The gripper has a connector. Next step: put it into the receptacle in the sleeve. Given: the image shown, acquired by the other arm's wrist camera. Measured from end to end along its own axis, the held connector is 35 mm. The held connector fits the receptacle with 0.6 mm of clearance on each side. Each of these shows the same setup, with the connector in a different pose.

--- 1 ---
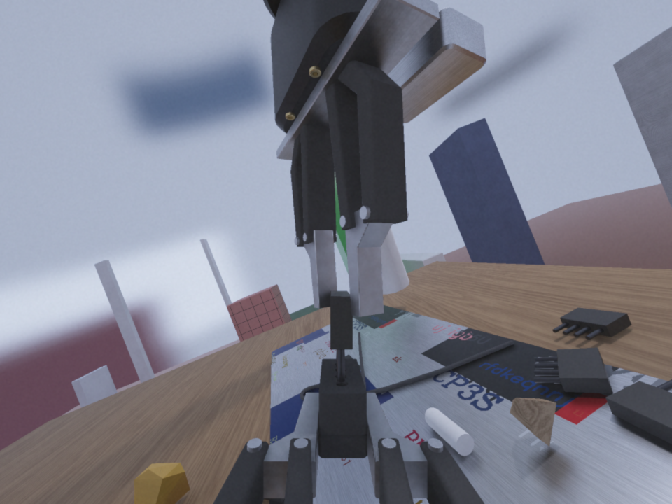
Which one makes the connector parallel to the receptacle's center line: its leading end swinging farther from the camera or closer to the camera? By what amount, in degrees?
0.3 degrees closer
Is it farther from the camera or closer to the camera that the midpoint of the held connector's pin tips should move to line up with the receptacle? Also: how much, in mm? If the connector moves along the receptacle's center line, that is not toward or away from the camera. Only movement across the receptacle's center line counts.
0.3 mm closer
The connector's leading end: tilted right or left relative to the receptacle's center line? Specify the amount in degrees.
0.2 degrees left
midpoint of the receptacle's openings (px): (340, 373)
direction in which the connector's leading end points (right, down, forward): [0.00, 1.00, -0.08]

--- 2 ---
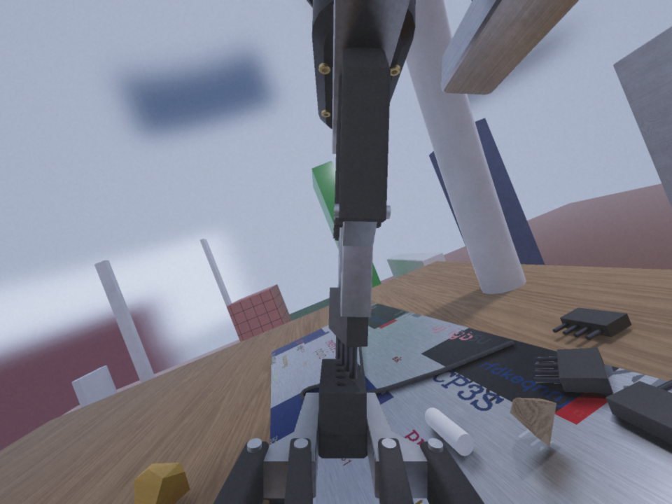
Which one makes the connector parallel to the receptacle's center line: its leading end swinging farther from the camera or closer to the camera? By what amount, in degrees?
1.7 degrees closer
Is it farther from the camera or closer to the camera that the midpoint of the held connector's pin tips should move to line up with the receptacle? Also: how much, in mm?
0.7 mm closer
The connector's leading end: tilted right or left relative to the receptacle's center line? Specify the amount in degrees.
1.6 degrees left
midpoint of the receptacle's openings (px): (340, 373)
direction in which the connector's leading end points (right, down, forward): [-0.03, 1.00, -0.05]

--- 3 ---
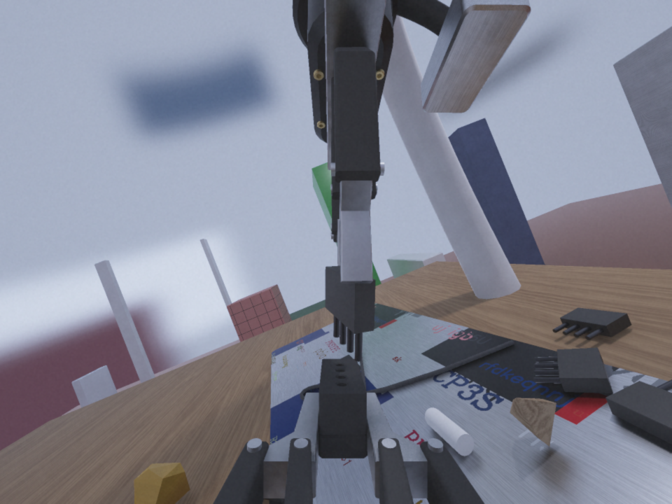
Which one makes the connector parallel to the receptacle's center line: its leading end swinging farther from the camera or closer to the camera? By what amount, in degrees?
11.8 degrees closer
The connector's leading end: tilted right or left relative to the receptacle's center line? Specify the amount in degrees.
1.0 degrees left
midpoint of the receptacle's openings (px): (340, 373)
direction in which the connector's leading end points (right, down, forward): [-0.01, 0.99, 0.12]

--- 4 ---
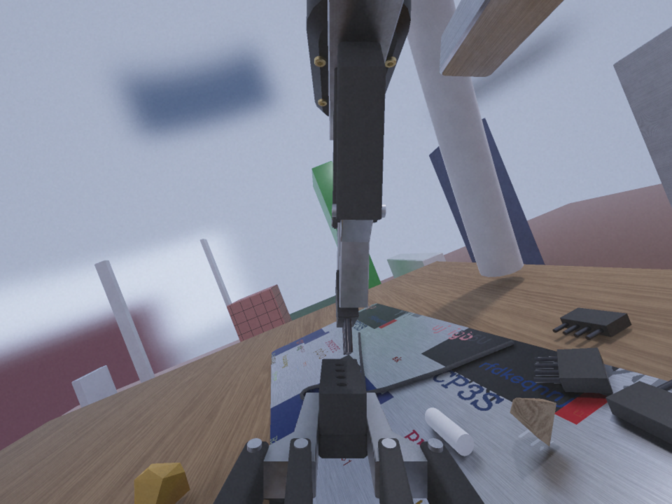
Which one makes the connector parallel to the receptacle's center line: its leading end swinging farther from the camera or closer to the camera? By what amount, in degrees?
18.2 degrees farther
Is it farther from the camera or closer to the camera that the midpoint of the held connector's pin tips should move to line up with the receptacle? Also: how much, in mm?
0.2 mm farther
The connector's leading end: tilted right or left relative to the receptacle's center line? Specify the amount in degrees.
2.1 degrees right
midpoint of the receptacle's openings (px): (340, 373)
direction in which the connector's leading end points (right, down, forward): [0.02, 0.92, -0.39]

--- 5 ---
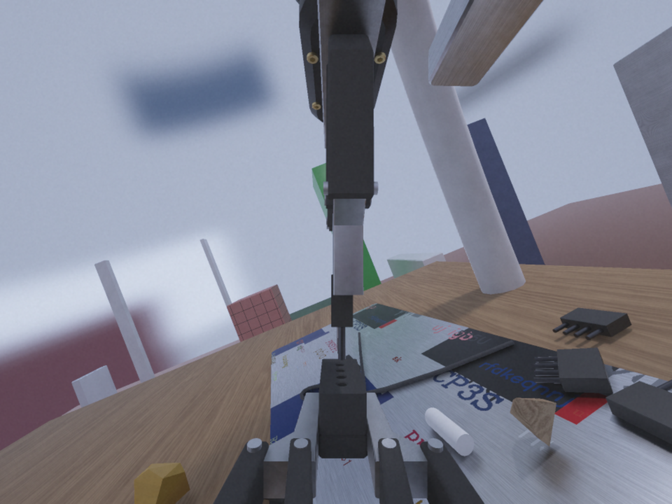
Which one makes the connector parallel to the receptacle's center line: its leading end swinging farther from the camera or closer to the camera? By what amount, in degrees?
0.0 degrees
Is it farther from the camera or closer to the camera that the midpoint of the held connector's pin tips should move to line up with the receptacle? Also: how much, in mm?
0.0 mm
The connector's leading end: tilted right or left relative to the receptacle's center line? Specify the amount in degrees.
0.0 degrees
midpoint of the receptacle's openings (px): (340, 373)
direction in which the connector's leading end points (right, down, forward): [0.00, 1.00, -0.09]

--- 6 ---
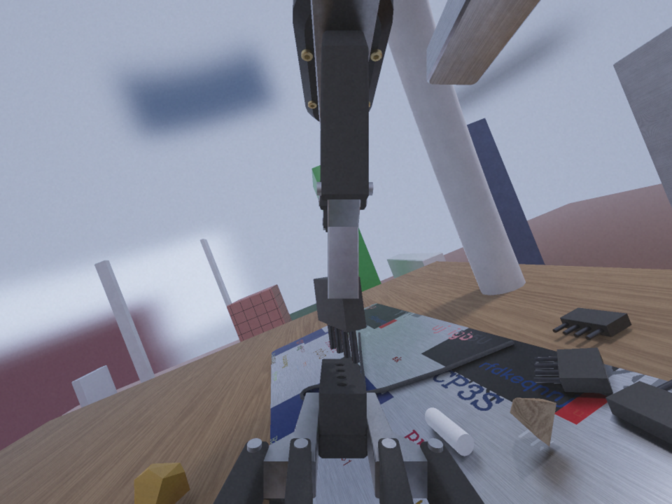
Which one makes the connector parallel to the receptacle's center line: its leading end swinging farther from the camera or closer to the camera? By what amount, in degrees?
2.5 degrees closer
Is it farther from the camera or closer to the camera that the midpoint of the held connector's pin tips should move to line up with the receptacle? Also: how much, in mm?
1.5 mm farther
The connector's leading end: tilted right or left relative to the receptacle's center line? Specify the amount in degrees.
7.1 degrees right
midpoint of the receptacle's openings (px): (340, 373)
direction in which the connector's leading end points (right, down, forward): [0.13, 0.99, -0.05]
